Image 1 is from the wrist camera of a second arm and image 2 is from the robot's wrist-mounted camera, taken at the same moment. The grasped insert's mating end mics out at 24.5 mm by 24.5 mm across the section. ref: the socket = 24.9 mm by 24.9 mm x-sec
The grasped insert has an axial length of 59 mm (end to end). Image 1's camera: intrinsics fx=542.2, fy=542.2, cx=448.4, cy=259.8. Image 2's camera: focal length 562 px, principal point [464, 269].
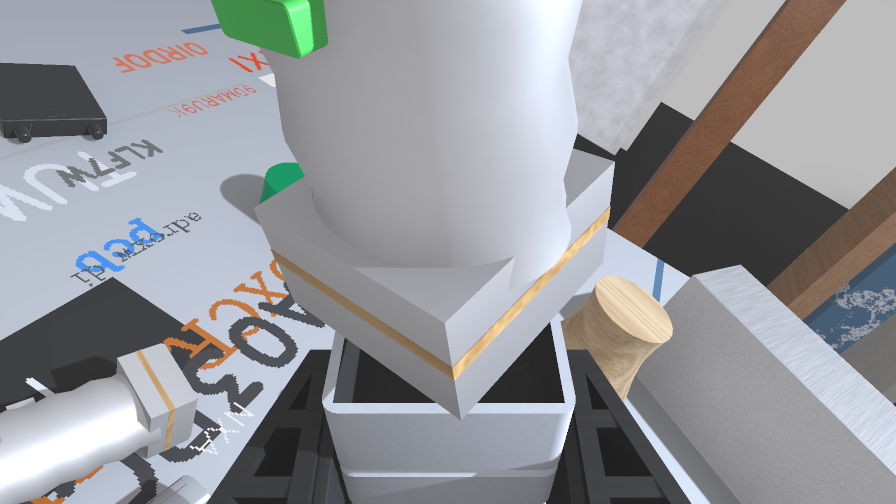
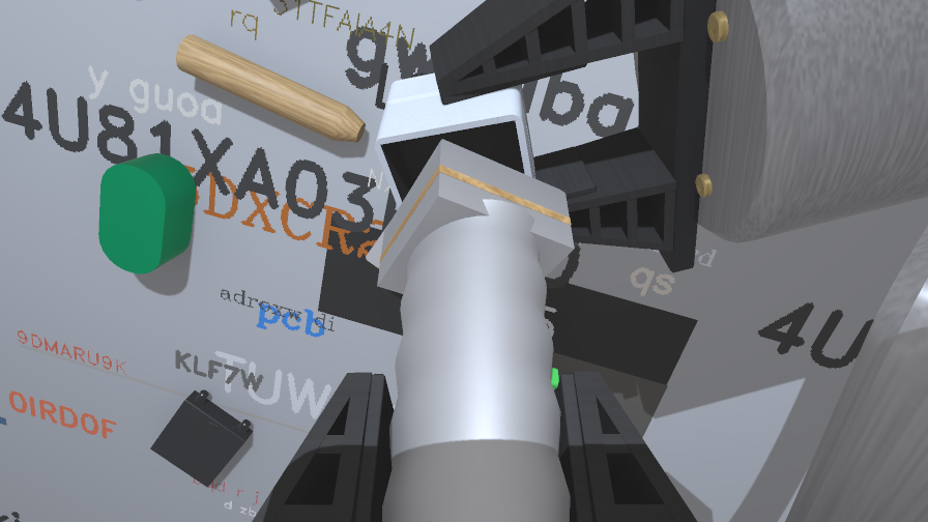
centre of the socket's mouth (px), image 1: [448, 316]
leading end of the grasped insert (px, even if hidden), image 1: [448, 289]
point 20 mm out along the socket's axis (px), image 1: [448, 181]
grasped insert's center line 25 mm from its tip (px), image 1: [416, 77]
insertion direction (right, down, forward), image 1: [0.00, 0.74, 0.67]
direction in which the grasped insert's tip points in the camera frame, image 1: [0.11, 0.73, 0.68]
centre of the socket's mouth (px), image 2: [461, 188]
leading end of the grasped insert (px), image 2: [471, 208]
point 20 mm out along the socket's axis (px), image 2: [457, 259]
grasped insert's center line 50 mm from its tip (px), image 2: [473, 482]
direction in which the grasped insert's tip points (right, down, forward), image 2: [0.00, -0.77, 0.63]
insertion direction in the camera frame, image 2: [0.03, -0.71, 0.71]
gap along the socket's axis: 7 mm
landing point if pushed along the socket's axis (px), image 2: [472, 186]
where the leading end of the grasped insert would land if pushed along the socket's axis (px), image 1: [448, 329]
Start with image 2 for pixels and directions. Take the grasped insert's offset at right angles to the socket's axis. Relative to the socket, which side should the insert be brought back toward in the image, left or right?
Left
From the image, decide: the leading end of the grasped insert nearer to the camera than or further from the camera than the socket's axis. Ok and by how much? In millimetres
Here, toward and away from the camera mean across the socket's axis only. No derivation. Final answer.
nearer, 1 mm
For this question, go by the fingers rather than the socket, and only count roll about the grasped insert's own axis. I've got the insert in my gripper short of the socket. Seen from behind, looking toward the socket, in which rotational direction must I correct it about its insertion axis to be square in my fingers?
Counter-clockwise
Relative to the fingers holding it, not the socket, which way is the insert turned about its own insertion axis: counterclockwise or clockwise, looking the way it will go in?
Clockwise
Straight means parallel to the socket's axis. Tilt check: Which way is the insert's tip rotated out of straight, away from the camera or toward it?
The tip is rotated 6° toward the camera.
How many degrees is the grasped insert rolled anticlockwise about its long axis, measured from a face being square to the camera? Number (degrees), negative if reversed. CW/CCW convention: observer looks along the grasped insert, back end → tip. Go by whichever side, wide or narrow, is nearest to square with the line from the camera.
-29
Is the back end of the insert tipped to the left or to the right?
right
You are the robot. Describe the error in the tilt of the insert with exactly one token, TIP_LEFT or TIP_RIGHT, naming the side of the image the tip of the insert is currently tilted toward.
TIP_LEFT
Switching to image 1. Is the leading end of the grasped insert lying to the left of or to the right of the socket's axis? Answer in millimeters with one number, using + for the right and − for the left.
0
